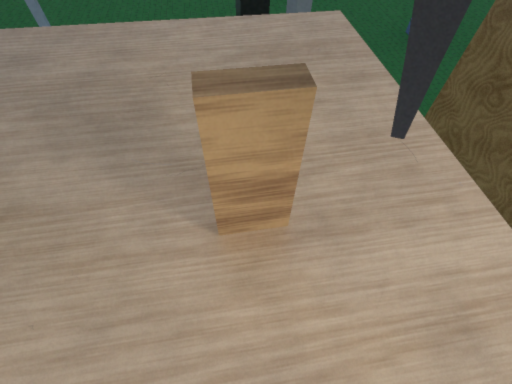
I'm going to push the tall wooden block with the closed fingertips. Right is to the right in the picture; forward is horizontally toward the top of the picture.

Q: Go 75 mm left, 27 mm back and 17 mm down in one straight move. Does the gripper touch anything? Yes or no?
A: No
